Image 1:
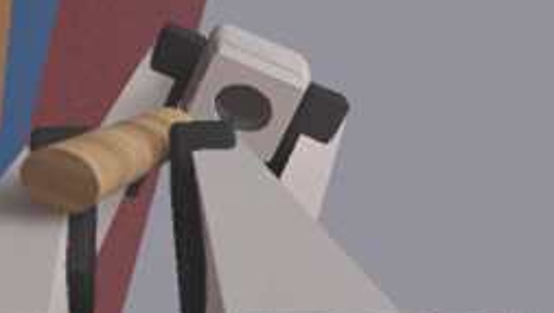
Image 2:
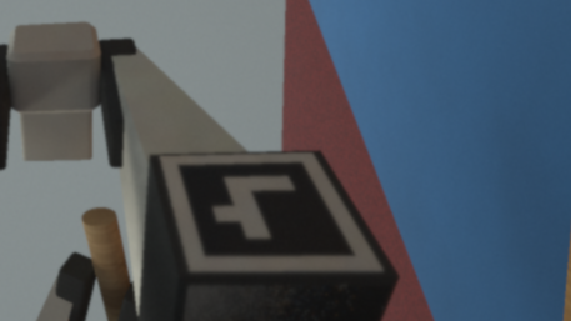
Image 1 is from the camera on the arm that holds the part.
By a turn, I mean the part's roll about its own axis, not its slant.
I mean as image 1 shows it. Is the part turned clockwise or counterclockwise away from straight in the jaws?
Clockwise
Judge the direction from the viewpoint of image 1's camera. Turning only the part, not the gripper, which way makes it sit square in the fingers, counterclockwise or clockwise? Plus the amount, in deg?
Counterclockwise, 20°
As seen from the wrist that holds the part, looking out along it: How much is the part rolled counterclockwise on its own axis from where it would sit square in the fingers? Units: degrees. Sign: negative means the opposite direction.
-20
